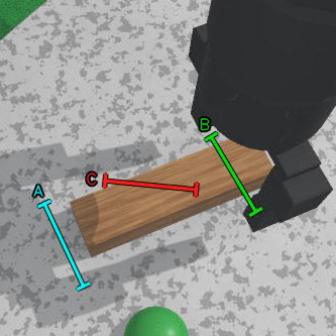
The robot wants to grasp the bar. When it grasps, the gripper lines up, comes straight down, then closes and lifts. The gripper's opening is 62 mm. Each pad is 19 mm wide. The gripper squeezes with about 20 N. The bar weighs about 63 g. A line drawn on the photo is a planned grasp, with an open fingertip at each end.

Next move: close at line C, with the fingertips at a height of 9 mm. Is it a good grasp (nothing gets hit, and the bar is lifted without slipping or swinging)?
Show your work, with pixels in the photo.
Open fingertips: (105, 180) and (196, 189)
Way in: a finger hits the bar at (218, 171).
Answer: No
